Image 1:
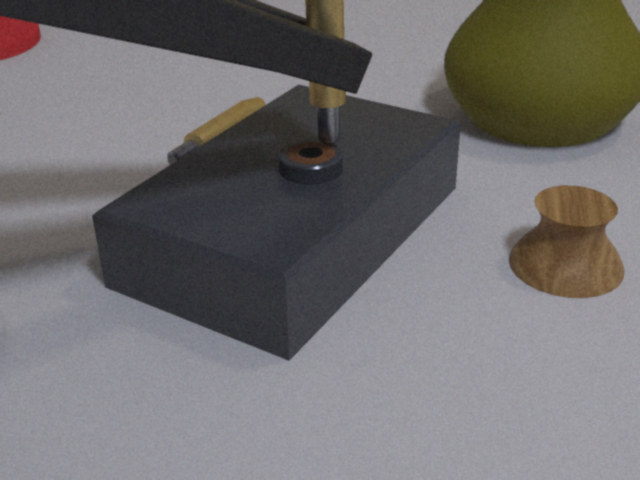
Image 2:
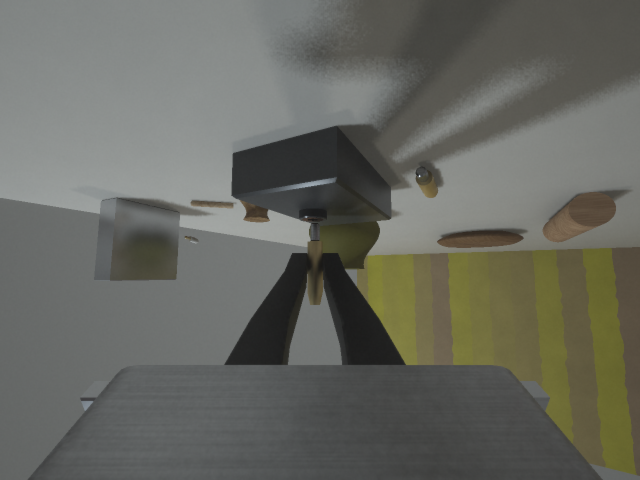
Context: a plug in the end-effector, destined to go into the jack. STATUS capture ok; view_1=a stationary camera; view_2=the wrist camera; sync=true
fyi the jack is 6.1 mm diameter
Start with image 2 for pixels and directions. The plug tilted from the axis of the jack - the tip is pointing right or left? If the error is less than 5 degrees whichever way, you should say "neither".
neither
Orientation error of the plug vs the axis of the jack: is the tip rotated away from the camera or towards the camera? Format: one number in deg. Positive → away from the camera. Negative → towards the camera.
1
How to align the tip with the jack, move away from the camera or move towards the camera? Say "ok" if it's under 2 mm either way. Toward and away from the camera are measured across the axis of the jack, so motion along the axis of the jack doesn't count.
Towards
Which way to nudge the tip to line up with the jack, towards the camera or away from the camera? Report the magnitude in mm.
Towards, 6 mm
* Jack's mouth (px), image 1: (310, 152)
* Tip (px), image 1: (329, 141)
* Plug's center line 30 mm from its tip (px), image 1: (325, 24)
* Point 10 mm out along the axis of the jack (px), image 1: (309, 115)
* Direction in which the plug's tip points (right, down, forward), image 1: [0.04, 0.84, 0.55]
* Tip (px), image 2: (315, 223)
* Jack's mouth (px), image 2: (312, 219)
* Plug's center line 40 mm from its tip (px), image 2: (315, 292)
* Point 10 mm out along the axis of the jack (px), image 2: (312, 237)
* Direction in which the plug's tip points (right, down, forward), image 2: [0.00, -0.99, 0.13]
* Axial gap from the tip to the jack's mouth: 1 mm
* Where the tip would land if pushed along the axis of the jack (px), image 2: (315, 221)
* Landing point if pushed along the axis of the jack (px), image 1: (329, 144)
